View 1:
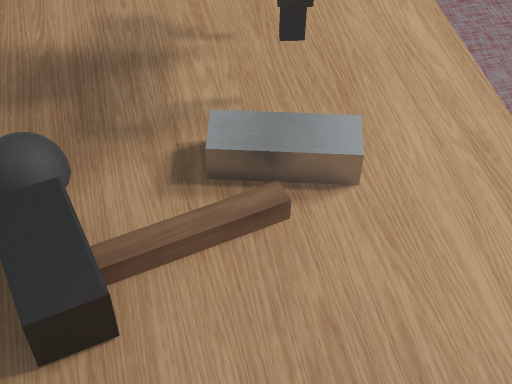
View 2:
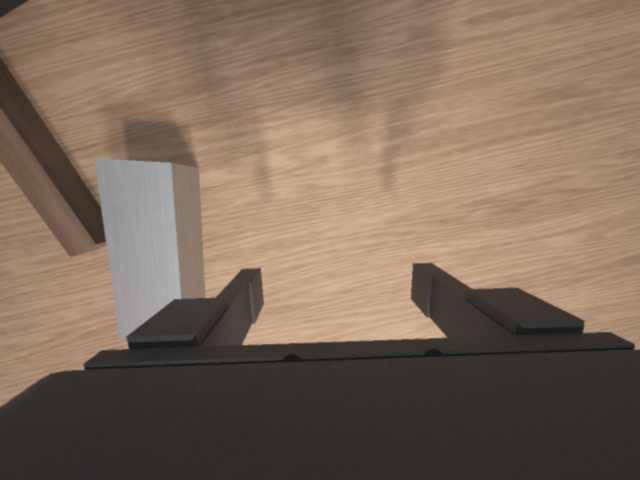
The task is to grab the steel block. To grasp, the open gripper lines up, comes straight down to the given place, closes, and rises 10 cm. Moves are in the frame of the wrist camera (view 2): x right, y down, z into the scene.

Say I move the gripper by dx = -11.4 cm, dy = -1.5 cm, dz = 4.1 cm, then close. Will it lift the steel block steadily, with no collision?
Yes

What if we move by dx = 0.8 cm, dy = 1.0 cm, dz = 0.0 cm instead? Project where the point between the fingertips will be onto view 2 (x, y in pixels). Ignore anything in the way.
(352, 302)

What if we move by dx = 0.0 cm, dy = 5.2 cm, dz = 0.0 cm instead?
(337, 379)
